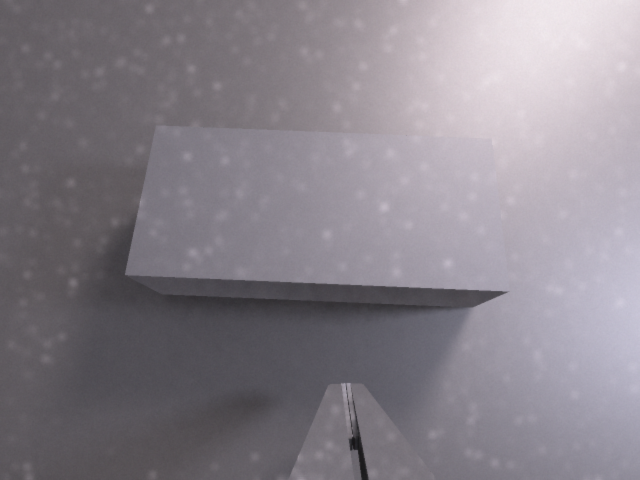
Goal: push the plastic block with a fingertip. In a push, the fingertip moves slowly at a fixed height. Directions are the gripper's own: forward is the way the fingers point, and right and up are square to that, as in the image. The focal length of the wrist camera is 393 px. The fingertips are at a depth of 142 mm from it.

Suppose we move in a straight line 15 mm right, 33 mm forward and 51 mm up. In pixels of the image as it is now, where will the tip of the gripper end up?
[374, 230]

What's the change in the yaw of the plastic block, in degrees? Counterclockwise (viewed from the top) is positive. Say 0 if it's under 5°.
19

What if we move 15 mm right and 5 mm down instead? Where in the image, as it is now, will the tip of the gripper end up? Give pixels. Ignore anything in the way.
[385, 400]

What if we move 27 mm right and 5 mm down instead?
[420, 399]
